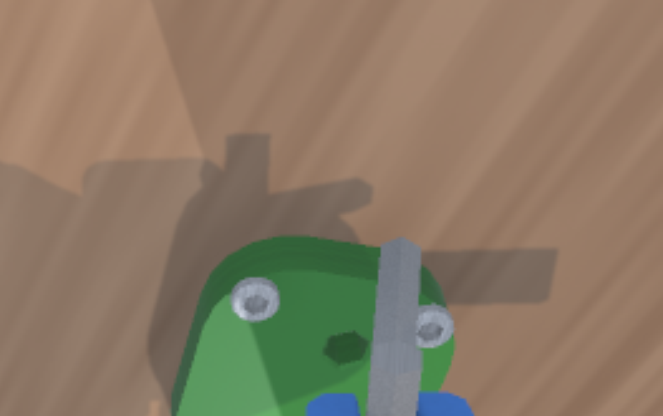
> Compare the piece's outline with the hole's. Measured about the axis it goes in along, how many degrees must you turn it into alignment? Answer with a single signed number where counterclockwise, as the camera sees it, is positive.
-13 degrees
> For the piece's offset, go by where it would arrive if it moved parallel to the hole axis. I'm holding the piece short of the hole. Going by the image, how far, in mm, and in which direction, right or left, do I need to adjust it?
9 mm, left
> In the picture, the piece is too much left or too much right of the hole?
Too much right
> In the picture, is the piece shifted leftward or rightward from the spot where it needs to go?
It's shifted rightward.
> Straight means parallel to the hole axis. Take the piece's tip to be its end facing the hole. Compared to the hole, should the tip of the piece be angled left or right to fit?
Left.
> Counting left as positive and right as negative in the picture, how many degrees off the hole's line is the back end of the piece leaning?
10°
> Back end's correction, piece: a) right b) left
a
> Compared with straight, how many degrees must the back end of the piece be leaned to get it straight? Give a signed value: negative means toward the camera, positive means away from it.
+4°
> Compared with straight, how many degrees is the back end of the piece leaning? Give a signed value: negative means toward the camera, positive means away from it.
-4°
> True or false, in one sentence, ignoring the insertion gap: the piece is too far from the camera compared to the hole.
False, it is not too far from the camera.
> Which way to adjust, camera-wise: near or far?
Far.
